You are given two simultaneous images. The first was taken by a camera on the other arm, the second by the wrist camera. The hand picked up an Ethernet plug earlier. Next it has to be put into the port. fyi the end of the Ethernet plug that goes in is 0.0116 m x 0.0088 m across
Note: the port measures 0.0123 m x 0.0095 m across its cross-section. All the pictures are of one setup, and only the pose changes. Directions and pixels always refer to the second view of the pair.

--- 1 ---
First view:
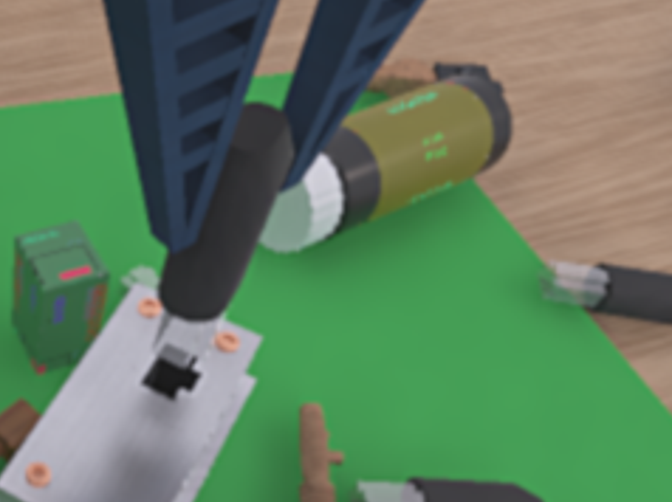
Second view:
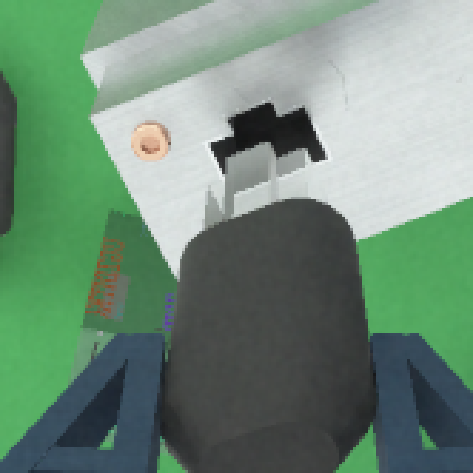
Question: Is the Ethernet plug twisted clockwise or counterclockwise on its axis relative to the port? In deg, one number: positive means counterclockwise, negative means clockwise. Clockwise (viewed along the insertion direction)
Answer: 0.0
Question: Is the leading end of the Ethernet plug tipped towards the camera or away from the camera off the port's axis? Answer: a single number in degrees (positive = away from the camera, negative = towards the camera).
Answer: 0.0
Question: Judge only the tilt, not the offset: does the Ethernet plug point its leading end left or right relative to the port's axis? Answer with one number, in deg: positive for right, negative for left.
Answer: 0.0
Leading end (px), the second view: [267, 189]
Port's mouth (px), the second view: [268, 151]
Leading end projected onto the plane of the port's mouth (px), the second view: [267, 150]

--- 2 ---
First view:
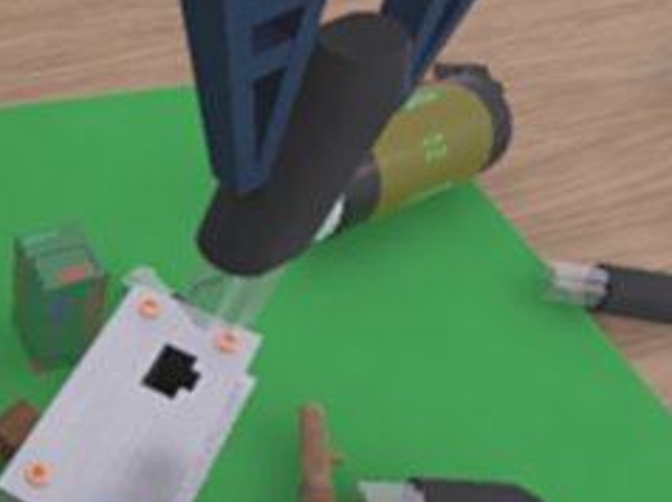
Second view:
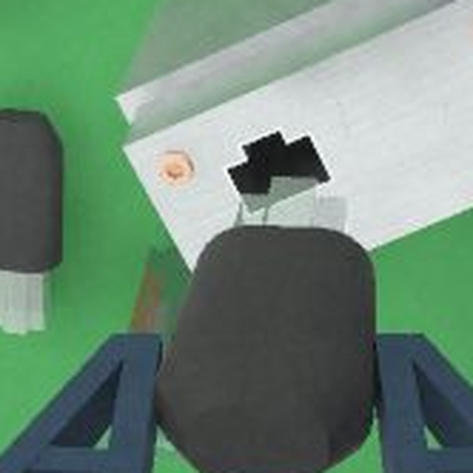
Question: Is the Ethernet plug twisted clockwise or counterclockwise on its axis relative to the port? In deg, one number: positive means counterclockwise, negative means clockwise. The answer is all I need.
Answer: -25.5
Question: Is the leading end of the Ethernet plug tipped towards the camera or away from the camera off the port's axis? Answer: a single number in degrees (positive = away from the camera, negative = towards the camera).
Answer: 3.9
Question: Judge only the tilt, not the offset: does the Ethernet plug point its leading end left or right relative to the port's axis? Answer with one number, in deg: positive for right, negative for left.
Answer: 2.9
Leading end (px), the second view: [294, 222]
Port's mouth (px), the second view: [278, 174]
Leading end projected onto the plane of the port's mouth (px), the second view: [297, 131]

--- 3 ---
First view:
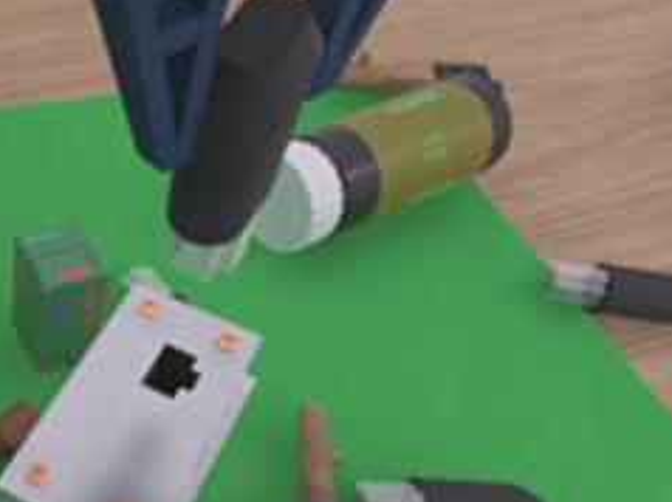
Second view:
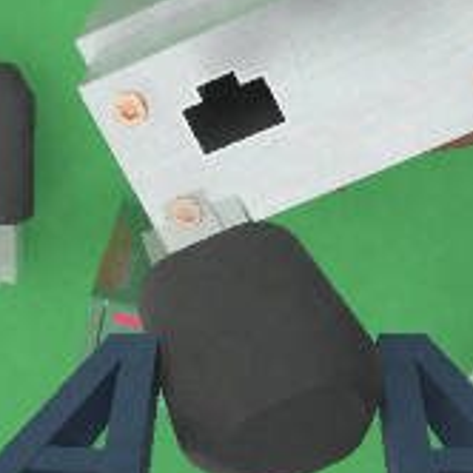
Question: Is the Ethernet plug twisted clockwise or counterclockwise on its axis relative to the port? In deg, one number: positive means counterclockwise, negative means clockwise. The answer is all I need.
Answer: -4.9
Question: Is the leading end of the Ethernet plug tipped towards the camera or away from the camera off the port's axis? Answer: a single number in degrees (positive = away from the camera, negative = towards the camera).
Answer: 10.9
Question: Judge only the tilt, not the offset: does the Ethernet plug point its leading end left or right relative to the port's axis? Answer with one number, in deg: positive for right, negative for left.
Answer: -13.0
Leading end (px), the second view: [199, 238]
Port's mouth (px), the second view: [233, 115]
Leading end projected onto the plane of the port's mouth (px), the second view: [220, 131]
